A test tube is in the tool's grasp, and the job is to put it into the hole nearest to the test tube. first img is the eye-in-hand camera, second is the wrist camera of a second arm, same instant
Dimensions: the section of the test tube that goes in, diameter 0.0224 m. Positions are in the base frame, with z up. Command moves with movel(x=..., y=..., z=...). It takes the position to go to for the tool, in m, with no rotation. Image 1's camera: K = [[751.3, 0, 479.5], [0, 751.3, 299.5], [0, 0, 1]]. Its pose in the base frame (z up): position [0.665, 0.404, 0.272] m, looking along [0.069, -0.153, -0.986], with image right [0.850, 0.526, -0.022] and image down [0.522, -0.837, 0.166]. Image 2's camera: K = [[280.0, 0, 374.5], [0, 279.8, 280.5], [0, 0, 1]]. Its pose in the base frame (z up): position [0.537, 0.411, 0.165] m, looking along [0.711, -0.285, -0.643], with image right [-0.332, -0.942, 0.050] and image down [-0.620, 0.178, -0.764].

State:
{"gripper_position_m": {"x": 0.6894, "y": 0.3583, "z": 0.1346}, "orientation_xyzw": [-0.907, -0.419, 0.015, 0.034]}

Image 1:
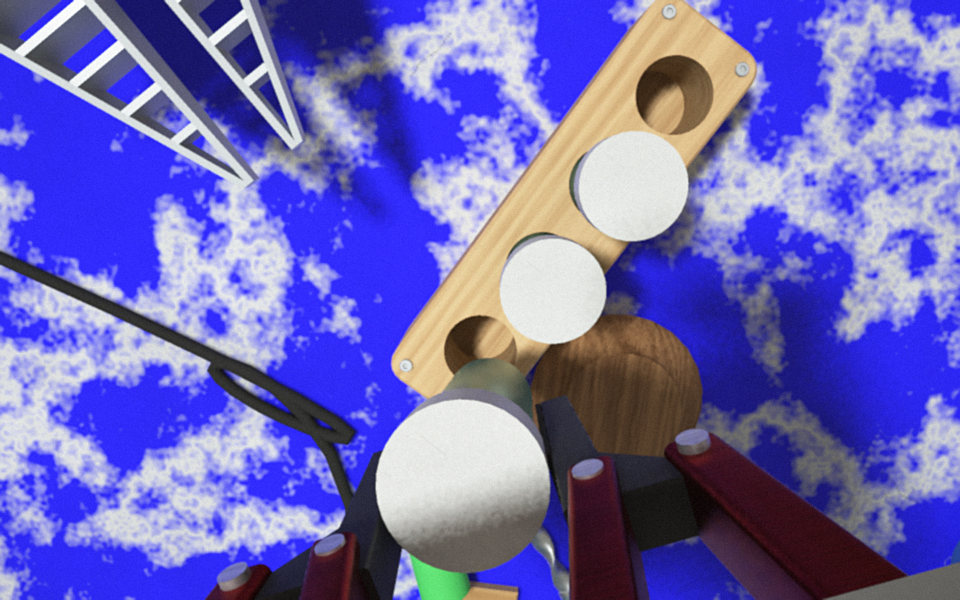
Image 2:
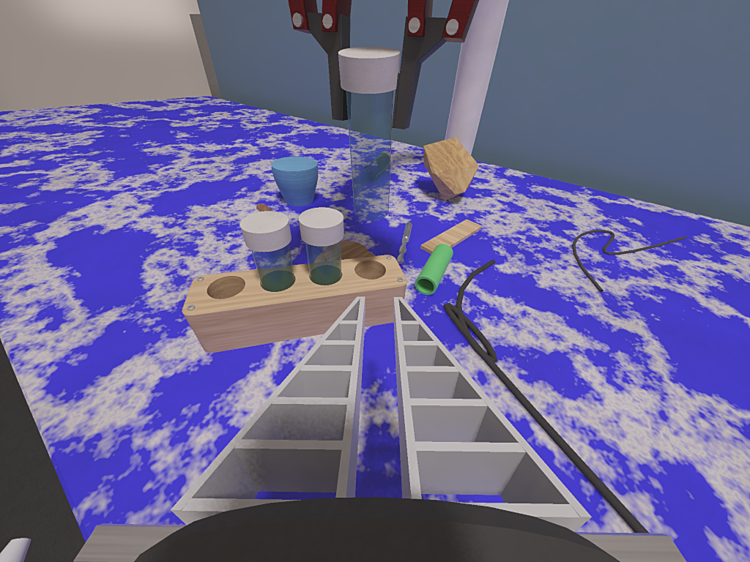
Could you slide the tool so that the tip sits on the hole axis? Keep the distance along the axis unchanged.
movel(x=0.6852, y=0.3587, z=0.1346)
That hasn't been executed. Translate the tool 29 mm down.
movel(x=0.6894, y=0.3583, z=0.1056)
